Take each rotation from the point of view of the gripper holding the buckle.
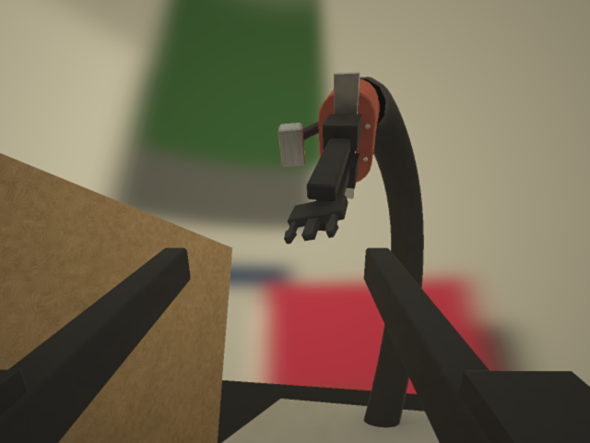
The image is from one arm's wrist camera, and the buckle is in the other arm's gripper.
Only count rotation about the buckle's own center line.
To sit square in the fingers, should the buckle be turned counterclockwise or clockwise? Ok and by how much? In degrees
counterclockwise, 19.3°

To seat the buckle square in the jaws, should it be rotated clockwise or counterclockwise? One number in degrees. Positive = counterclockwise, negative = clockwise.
19.3
